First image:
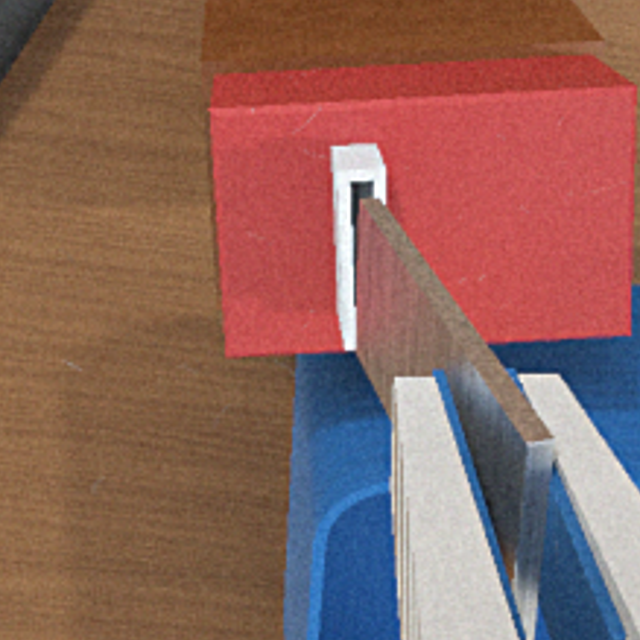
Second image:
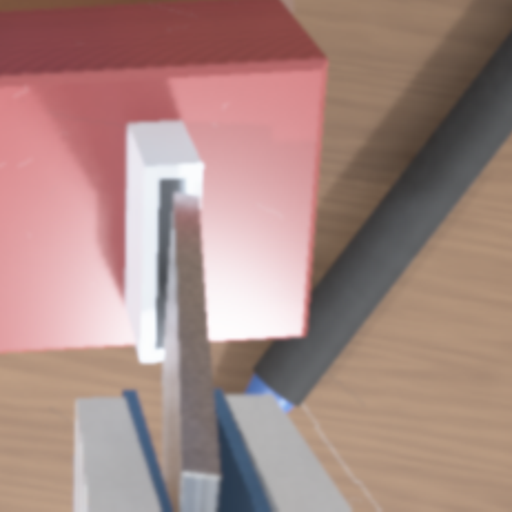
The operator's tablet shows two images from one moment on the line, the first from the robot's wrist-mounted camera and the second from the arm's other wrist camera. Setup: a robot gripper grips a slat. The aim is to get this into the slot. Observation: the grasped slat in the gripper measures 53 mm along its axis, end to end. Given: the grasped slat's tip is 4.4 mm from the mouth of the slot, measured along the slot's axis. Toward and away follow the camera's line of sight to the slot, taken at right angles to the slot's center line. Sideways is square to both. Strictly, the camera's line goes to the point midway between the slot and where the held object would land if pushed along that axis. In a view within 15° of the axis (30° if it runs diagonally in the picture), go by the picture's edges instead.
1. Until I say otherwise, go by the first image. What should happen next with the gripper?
Swing the slat's tail end 10.2 degrees to the left and 8.3 degrees toward the viewer, pivoting on its tip. Turn it 2.4 degrees anticlockwise, as seen from its tail end. Then push it straight in.
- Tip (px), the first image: (366, 274)
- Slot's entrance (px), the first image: (364, 260)
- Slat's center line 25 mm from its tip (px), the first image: (427, 376)
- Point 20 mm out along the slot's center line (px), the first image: (380, 324)
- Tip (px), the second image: (180, 286)
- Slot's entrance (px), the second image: (170, 266)
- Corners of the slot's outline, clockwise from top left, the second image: (158, 178), (187, 177), (181, 348), (154, 350)
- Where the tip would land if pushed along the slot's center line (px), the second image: (172, 265)
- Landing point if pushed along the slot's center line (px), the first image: (362, 261)

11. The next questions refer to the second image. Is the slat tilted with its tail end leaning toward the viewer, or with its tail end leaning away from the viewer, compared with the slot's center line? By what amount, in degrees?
9.5 degrees toward
